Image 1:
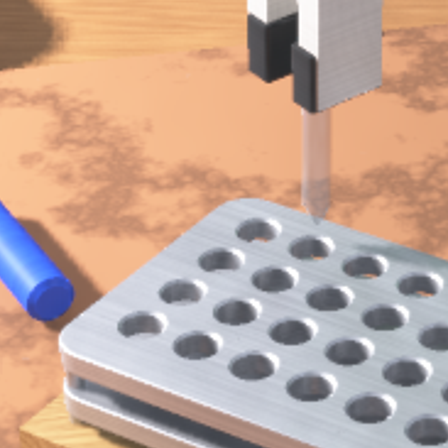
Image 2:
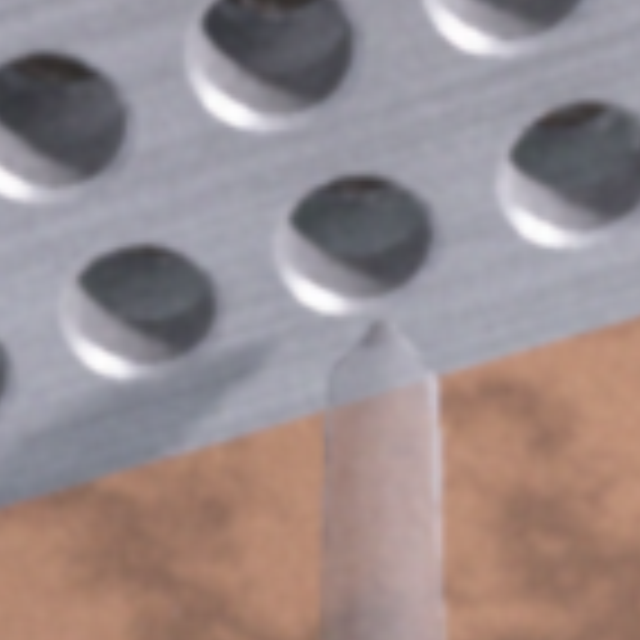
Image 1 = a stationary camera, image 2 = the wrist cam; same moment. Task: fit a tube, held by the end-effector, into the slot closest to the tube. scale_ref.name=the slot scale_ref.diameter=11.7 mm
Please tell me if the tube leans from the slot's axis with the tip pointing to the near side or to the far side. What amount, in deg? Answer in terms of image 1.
3° to the far side
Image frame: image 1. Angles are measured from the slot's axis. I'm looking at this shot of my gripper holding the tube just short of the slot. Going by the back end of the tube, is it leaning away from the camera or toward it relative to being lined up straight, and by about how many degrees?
Toward the camera, 3°
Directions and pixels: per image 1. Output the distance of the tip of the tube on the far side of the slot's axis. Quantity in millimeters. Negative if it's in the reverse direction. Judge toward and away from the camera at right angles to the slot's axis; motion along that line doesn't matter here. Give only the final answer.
3.4
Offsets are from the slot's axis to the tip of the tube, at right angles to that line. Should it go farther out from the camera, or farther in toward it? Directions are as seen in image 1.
Farther in toward the camera, 3.4 mm.
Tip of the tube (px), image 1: [317, 222]
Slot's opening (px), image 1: [310, 247]
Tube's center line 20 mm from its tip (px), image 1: [316, 165]
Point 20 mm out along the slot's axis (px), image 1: [309, 189]
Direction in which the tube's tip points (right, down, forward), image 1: [-0.07, 0.85, 0.52]
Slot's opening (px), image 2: [358, 245]
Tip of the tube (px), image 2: [381, 330]
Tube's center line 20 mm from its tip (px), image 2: [381, 497]
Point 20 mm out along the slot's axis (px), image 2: [368, 405]
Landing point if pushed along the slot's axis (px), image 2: [378, 282]
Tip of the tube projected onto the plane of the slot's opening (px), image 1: [317, 241]
